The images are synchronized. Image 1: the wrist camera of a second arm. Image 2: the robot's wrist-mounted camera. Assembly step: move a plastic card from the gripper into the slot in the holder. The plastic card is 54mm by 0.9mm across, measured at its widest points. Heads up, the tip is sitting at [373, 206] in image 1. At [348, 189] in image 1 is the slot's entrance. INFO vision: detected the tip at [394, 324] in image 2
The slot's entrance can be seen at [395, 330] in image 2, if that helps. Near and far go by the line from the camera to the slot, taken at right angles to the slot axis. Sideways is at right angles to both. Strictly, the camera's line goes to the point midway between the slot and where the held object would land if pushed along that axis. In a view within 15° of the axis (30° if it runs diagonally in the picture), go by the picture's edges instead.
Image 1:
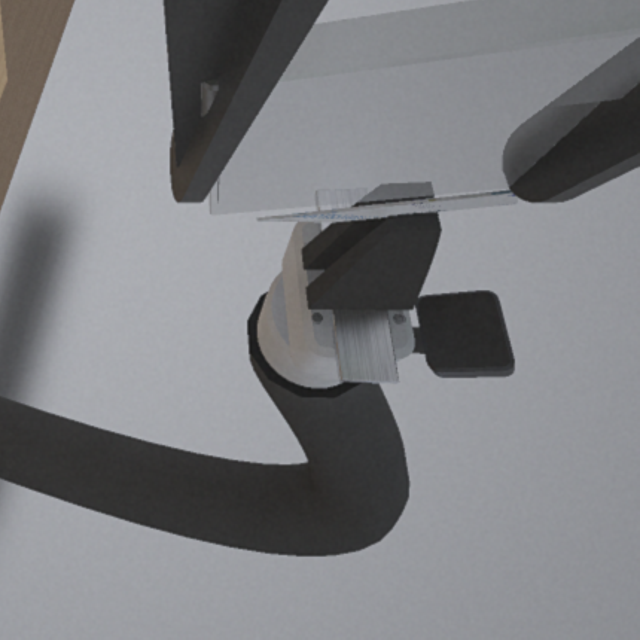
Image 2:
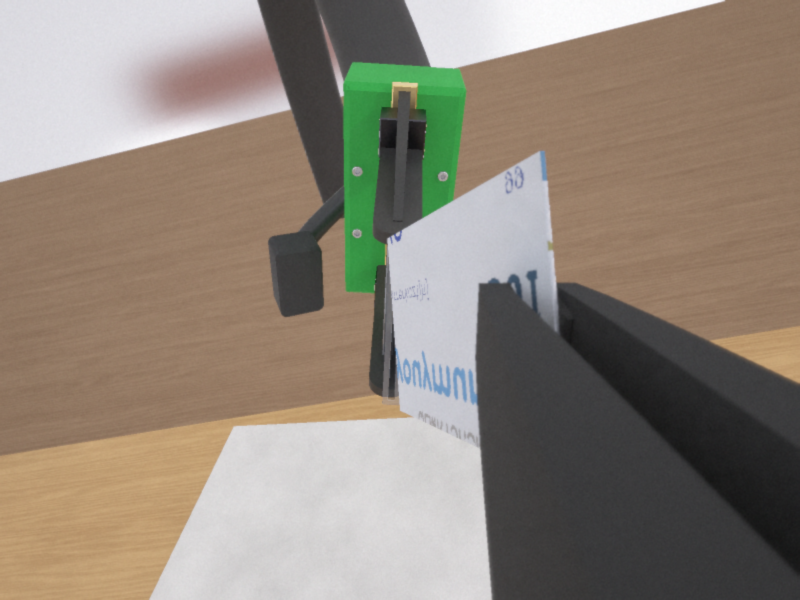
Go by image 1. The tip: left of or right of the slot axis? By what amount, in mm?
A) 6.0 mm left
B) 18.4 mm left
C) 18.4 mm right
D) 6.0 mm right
D
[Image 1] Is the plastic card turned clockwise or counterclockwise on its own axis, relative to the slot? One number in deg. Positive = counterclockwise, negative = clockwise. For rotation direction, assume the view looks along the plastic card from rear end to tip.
4
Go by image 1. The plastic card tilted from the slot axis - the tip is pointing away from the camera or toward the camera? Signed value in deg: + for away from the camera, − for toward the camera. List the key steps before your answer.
Tip at [373, 206]
50 mm back along its center line: [403, 210]
If it were straight, that would be at [332, 270]
The difference has a component of 74.3 px away from the camera
At about 3.09 px/mm, that's 74.3 / 3.09 = 24.0 mm
Its rear end leans asin(24.0 / 50) = 29° that way, so its tip points toward the camera
Answer: -29
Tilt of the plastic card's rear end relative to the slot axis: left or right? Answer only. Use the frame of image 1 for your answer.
right
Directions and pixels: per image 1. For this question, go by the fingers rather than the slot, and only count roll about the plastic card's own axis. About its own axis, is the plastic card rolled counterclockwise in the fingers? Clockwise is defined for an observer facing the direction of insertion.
yes
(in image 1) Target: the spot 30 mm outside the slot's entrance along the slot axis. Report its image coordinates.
[324, 236]
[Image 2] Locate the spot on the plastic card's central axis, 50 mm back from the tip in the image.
[461, 322]
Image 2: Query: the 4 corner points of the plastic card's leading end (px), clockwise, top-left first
[387, 243], [390, 243], [402, 405], [399, 405]
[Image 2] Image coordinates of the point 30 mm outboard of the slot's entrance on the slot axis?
[393, 374]
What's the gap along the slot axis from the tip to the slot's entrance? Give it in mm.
10.9 mm
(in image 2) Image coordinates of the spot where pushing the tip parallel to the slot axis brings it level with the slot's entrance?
[395, 310]
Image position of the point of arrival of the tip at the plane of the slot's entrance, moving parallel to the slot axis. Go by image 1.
[385, 187]
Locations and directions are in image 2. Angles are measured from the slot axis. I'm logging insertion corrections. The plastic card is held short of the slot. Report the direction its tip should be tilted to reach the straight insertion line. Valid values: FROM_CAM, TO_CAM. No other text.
TO_CAM
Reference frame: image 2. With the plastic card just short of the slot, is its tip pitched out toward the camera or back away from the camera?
Back away from the camera
